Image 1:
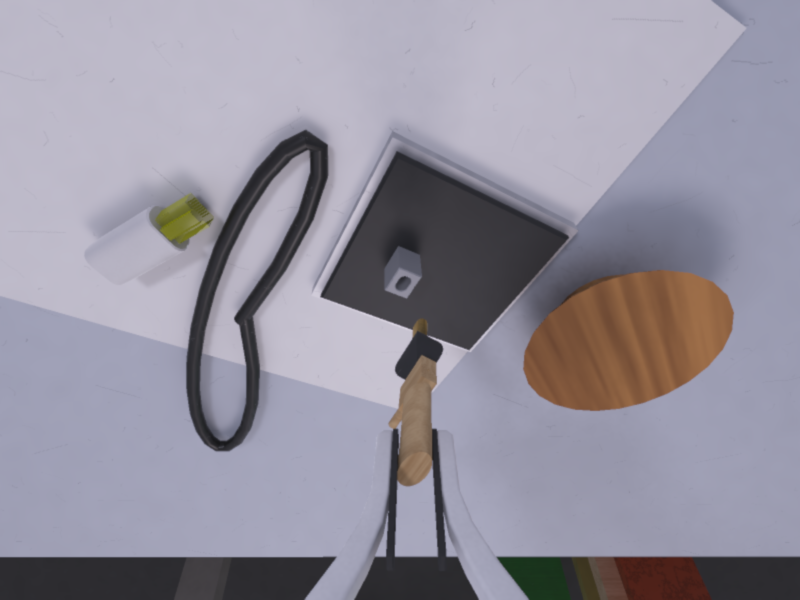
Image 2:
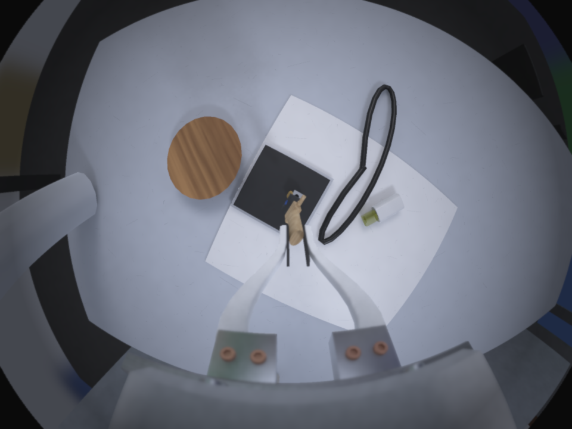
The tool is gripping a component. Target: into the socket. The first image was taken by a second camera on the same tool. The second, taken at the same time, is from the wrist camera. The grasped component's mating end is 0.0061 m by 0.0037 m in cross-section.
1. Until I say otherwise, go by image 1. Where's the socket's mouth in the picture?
(403, 284)
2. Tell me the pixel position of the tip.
(420, 325)
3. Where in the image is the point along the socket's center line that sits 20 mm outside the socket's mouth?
(405, 321)
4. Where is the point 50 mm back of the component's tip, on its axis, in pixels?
(416, 417)
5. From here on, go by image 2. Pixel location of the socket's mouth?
(295, 197)
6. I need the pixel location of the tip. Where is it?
(289, 194)
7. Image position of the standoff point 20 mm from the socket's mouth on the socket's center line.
(296, 199)
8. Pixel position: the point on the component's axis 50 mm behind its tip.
(294, 222)
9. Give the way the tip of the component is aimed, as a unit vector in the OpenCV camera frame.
[-0.03, -0.43, 0.90]
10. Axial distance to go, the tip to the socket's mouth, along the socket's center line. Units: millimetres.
18 mm
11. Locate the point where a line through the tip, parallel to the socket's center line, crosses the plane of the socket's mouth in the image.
(290, 193)
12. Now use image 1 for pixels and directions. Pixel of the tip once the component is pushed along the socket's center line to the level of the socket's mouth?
(417, 291)
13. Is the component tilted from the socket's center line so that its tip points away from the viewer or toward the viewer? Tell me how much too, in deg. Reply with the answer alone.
away, 18°
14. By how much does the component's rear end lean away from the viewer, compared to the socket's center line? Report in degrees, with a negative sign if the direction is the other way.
-18
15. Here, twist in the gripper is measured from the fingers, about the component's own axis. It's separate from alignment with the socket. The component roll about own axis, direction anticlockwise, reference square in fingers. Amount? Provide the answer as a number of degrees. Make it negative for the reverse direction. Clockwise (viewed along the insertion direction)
-30
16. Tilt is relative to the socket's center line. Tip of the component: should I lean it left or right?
Left.
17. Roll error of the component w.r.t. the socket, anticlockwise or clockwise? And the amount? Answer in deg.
clockwise, 1°
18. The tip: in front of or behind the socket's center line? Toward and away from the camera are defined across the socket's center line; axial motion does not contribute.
behind
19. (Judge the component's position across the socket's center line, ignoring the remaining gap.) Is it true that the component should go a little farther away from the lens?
No
